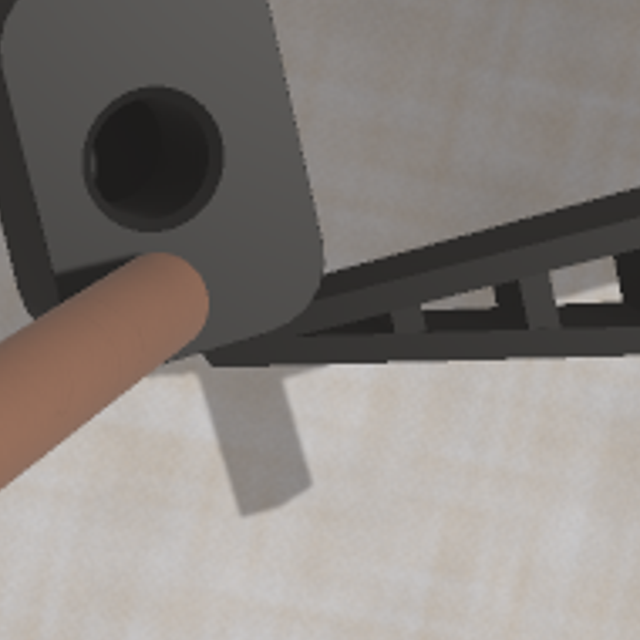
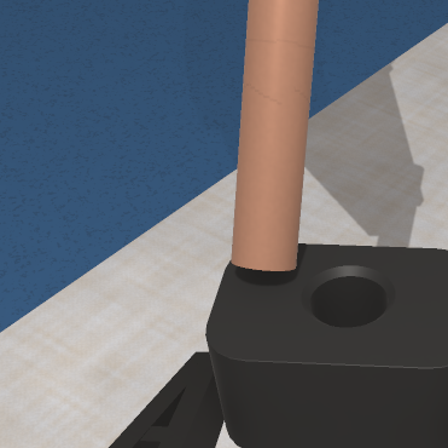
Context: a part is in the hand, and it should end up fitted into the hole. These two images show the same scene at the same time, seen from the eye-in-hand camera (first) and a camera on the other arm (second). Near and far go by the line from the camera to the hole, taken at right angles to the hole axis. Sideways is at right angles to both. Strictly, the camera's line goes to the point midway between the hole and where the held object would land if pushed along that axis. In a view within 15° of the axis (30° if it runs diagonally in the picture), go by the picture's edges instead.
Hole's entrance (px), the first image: [153, 159]
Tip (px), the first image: [159, 302]
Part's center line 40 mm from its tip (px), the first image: [20, 398]
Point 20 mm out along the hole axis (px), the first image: [222, 180]
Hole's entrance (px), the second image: [348, 295]
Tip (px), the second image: [263, 264]
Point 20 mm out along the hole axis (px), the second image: [339, 168]
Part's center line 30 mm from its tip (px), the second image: [281, 33]
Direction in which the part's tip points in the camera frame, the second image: [-0.12, 0.96, 0.24]
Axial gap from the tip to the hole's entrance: 2.3 mm
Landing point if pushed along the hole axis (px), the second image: [265, 277]
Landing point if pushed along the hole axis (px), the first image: [152, 298]
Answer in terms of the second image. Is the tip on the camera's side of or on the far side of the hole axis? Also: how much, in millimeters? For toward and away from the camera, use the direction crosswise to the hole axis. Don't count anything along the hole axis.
Far side, 5.5 mm
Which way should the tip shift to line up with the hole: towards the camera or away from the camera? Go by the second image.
Towards
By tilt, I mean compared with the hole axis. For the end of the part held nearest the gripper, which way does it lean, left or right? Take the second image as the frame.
right
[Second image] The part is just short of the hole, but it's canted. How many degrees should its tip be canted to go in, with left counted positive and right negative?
-11.1°
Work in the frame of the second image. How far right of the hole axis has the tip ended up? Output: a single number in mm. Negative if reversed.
-10.9
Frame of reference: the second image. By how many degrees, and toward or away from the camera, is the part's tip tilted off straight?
28.5 degrees, toward the camera.
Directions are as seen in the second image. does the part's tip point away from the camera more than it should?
no
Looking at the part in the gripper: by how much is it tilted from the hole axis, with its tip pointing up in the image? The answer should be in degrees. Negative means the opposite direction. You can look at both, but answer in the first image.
13.5
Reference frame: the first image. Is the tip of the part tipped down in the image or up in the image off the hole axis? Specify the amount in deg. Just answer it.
Up, 13.5°
